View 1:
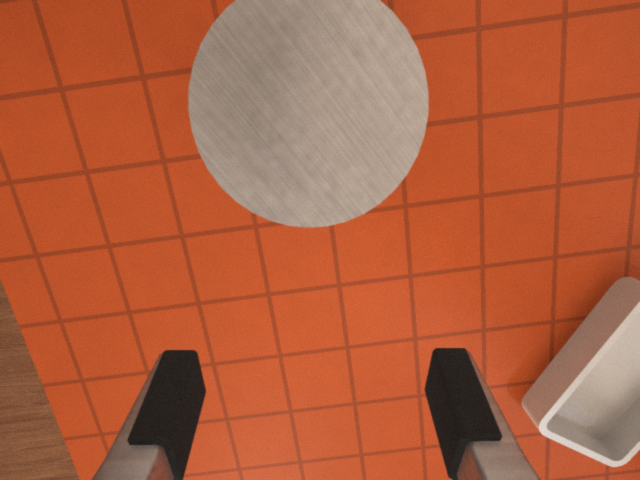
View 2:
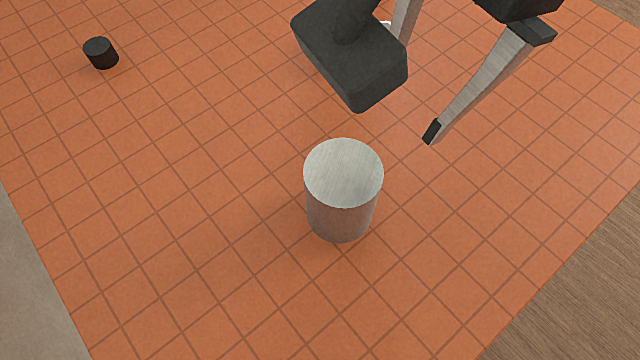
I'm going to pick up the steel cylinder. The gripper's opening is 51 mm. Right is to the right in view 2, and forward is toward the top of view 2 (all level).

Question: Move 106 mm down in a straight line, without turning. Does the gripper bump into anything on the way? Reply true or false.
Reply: false
